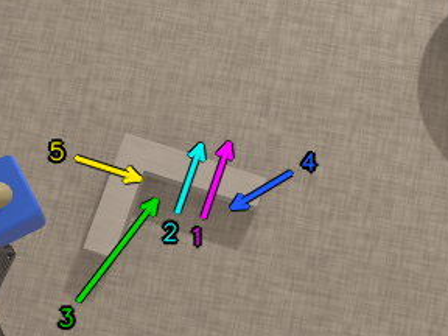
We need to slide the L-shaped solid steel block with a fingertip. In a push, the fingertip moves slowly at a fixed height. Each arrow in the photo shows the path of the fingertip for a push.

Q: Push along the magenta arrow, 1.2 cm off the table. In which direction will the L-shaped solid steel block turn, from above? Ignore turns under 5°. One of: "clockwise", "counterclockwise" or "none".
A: counterclockwise
